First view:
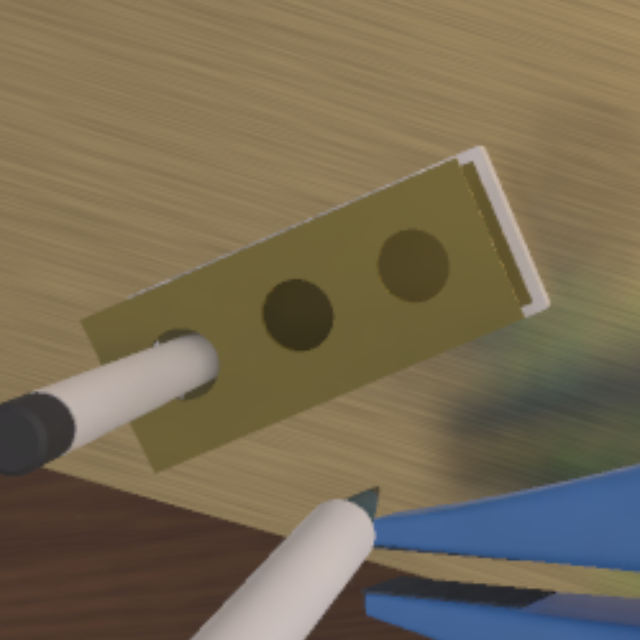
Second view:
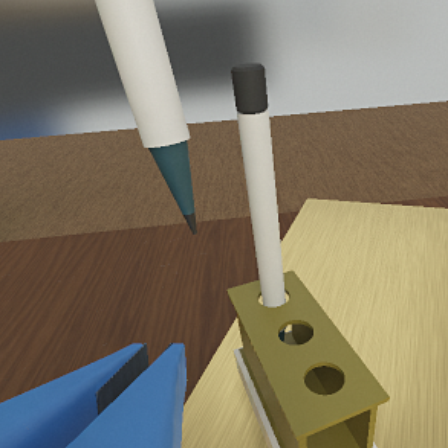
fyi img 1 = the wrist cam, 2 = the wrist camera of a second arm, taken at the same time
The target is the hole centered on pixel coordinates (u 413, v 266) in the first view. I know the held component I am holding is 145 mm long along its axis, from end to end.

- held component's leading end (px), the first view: (377, 489)
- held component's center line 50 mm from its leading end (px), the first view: (295, 585)
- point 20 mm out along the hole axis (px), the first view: (401, 271)
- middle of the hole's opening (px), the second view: (324, 377)
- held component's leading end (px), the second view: (195, 233)
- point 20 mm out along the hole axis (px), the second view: (323, 341)
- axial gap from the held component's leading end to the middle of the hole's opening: 66.2 mm
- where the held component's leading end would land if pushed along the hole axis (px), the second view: (231, 382)
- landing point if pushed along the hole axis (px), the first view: (419, 430)
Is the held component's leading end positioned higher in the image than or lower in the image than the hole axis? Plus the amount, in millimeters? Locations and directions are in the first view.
lower, 35.9 mm
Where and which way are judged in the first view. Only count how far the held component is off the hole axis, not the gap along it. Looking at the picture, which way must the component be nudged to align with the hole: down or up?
Up
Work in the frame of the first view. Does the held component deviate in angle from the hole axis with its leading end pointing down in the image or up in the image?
up
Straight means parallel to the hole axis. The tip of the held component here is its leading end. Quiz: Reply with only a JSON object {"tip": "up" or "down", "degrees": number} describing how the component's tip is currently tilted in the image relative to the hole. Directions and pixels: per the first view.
{"tip": "up", "degrees": 5}
